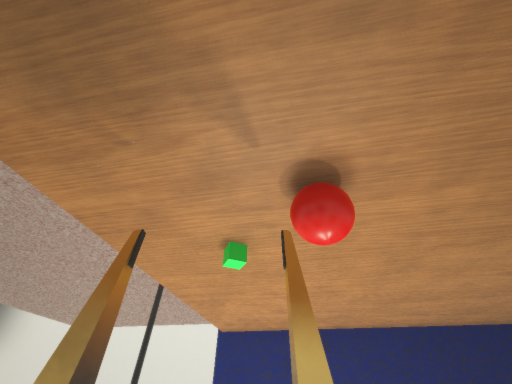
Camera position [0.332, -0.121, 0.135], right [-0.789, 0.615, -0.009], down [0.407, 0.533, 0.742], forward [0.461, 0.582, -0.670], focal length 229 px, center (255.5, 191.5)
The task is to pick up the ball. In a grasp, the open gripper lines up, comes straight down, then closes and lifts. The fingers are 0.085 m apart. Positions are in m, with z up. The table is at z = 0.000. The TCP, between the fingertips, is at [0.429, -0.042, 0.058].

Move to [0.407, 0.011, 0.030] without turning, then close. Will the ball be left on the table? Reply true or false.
true

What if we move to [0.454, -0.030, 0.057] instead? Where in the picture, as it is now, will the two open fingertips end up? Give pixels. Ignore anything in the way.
[141, 247] and [261, 248]

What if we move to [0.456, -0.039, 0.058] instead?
[127, 245] and [250, 246]

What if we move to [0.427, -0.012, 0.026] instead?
[194, 210] and [301, 211]

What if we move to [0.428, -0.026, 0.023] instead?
[179, 199] and [291, 200]

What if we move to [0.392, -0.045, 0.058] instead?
[178, 206] and [335, 207]

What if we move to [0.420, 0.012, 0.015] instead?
[223, 211] and [321, 212]

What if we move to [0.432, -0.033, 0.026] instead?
[168, 200] and [282, 201]

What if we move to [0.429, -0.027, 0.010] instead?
[181, 187] and [287, 188]
